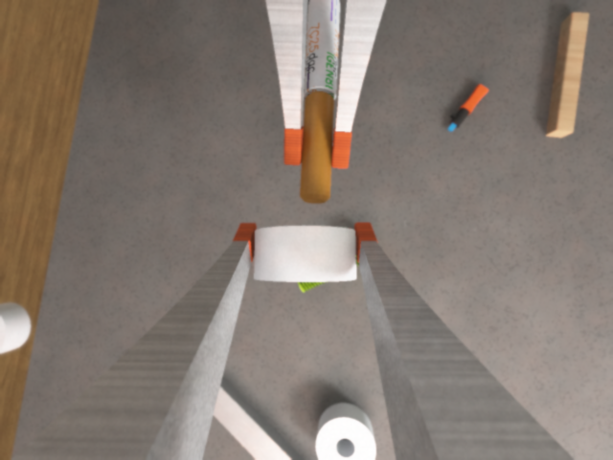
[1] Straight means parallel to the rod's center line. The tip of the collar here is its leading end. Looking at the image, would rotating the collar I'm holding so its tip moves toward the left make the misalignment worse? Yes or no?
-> Yes
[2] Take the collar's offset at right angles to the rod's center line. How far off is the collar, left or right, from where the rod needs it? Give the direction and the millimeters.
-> 3.7 mm left
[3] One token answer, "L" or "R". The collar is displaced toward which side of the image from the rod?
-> L
